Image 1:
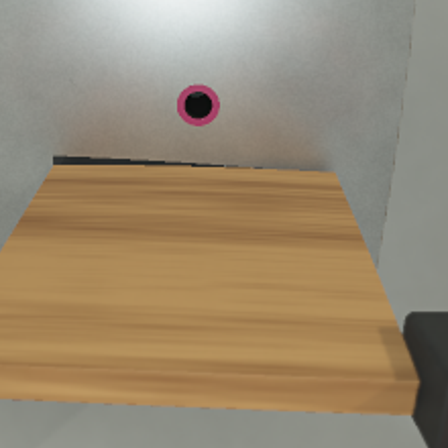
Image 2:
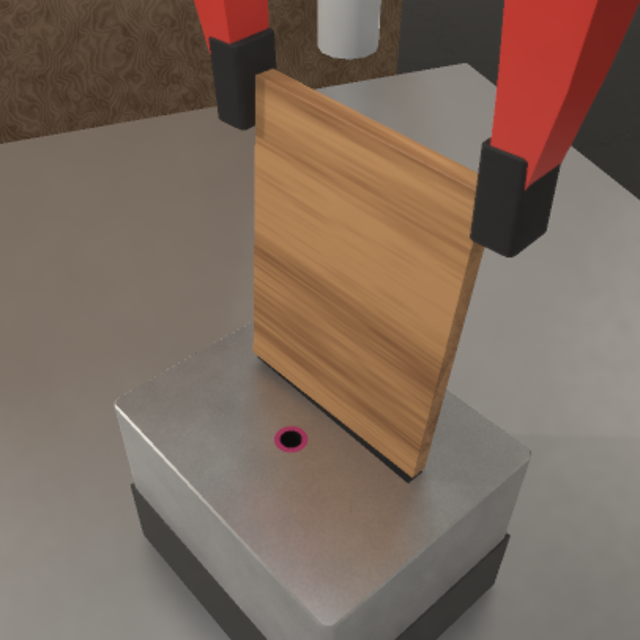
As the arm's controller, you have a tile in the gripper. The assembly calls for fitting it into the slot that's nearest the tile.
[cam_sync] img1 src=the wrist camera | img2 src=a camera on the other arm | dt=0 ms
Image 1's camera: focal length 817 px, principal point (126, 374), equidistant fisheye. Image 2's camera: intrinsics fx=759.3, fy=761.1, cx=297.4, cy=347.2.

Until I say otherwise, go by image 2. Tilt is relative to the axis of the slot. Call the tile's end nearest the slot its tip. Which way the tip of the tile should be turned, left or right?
It should be turned to the right.
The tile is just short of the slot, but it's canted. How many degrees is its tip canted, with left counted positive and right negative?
+3°
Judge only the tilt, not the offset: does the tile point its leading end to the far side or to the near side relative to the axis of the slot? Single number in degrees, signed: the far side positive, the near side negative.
0
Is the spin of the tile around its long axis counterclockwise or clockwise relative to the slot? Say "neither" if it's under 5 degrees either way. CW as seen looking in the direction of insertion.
neither
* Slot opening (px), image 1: (193, 175)
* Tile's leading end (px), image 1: (193, 177)
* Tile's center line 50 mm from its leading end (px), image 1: (186, 258)
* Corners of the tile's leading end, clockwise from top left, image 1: (54, 164), (335, 172), (333, 194), (55, 186)
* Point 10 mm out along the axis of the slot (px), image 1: (193, 187)
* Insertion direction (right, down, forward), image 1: [0.06, -0.50, 0.87]
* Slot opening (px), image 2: (333, 410)
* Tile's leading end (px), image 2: (333, 406)
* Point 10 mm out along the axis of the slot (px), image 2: (334, 388)
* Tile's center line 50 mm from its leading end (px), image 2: (348, 283)
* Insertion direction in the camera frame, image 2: [0.01, 0.72, 0.69]
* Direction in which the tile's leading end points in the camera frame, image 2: [-0.05, 0.71, 0.70]
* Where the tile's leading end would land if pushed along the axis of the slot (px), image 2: (333, 409)
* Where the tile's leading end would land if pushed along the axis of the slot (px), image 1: (193, 175)
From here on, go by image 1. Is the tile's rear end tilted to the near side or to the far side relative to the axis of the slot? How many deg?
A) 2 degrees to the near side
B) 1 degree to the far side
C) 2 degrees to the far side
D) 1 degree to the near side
C
